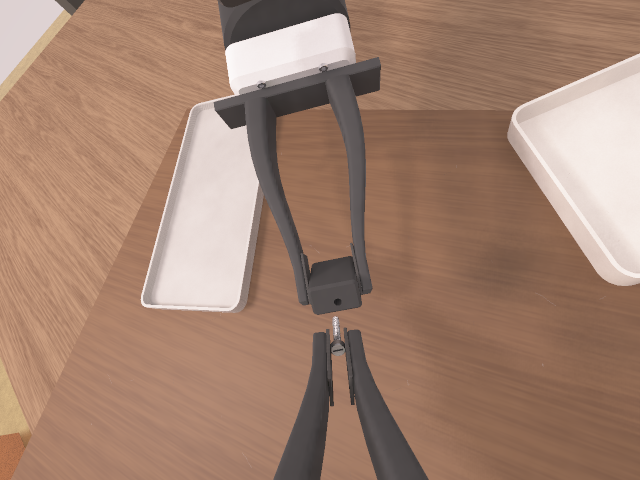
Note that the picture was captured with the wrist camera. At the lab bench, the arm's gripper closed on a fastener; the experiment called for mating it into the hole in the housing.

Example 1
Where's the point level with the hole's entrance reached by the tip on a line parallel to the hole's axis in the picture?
(335, 304)

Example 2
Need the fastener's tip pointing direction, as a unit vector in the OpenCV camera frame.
[0.00, -0.34, 0.94]

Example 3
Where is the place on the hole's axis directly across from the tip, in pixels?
(338, 316)

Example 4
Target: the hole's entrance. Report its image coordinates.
(337, 302)

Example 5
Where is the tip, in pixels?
(335, 318)

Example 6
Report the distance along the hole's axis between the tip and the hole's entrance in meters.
0.011 m

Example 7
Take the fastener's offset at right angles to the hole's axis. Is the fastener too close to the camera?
No.

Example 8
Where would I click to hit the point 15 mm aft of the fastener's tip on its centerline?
(337, 340)

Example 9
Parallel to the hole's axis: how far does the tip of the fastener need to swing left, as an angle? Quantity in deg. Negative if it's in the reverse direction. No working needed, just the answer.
-2.3

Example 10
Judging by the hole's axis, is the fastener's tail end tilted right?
Yes

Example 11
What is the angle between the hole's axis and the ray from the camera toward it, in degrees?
31.4 degrees
